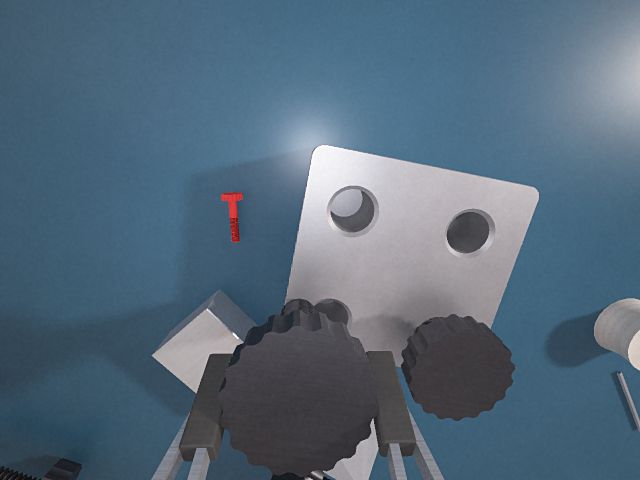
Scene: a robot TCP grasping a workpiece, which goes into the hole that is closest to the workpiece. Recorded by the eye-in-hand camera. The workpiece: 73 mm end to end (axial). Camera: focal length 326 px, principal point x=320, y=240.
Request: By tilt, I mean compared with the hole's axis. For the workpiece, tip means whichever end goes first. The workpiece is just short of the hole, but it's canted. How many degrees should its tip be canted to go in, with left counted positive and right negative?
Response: -3°
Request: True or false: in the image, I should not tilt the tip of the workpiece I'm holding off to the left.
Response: True
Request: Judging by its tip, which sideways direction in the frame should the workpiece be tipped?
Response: Right
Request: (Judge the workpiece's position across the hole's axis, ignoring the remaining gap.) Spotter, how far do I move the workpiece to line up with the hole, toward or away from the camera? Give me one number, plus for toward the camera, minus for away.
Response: -4.2 mm
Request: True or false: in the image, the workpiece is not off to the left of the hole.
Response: False
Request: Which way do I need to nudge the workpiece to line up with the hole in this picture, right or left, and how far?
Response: Right, 15.4 mm
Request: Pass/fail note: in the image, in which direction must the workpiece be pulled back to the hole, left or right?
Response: Right
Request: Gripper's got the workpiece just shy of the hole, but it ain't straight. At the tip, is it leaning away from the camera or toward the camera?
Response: Away
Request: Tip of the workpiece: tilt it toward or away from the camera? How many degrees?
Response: Toward, 8°
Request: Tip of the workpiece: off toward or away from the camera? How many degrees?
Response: Away, 8°
